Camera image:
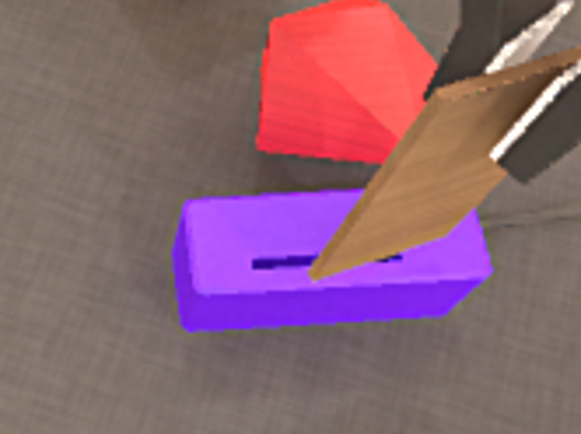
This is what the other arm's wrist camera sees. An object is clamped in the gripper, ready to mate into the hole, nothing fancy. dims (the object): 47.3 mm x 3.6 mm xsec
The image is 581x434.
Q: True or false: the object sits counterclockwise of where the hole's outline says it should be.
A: True.
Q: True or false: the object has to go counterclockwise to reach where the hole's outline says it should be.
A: False.
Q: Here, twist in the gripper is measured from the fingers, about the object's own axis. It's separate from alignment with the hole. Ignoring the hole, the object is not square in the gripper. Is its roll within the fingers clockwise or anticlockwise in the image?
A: Clockwise
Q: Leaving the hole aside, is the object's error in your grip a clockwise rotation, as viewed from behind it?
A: Yes
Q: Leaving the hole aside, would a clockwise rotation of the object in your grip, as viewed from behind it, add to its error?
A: Yes
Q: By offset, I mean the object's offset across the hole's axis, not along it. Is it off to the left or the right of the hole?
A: right
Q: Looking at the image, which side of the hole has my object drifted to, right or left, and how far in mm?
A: Right, 12 mm
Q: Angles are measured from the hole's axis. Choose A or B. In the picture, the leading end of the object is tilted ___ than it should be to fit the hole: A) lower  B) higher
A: A
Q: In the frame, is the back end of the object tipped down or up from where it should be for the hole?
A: up
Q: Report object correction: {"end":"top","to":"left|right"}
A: {"end":"top","to":"left"}
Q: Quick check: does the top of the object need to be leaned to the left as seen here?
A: Yes.
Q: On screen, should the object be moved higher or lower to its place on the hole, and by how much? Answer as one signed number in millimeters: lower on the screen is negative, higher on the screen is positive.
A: +4 mm
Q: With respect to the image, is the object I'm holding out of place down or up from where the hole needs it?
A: down
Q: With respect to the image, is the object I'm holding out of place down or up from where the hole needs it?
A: down
